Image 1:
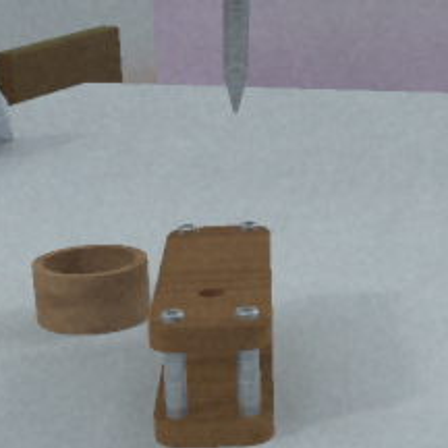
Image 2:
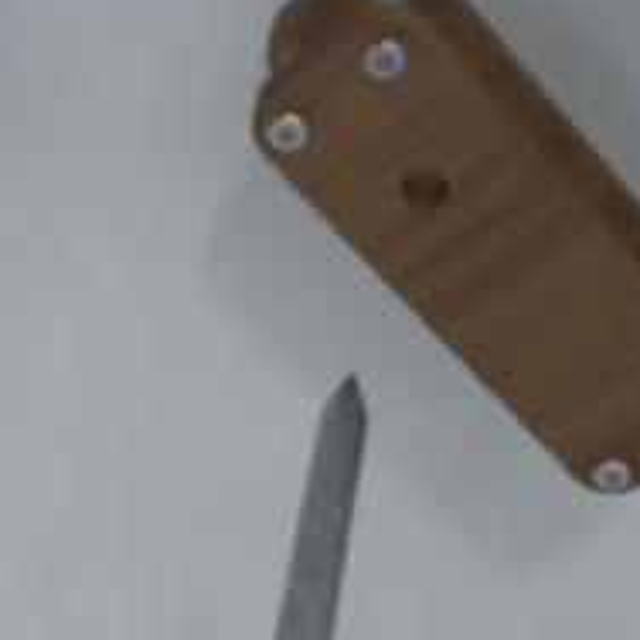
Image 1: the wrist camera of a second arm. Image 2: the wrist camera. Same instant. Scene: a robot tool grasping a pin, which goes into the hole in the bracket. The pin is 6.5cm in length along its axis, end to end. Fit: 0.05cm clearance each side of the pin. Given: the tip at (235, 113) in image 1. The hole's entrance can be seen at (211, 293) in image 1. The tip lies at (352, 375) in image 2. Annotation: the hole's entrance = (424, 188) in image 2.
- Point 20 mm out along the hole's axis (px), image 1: (207, 205)
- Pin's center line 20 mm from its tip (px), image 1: (236, 12)
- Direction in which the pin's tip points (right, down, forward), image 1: [0.03, 0.85, 0.52]
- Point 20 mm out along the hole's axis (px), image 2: (423, 270)
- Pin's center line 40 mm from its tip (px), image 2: (306, 626)
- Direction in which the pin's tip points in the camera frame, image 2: [0.16, -0.55, 0.82]
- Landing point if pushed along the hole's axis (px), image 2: (365, 195)
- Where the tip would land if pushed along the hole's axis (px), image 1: (240, 297)
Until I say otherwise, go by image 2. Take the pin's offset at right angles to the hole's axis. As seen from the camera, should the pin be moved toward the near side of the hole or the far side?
near
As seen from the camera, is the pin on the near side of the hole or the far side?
far
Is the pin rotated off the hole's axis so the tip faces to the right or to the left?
Right
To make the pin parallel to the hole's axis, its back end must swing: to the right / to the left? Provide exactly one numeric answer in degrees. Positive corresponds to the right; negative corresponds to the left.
+4
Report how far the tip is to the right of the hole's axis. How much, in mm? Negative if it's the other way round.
-8
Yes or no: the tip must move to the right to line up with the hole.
Yes
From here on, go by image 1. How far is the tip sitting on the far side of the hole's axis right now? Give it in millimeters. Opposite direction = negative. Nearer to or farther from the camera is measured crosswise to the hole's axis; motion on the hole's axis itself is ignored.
-4
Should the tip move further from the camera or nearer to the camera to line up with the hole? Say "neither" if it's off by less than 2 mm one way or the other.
Further
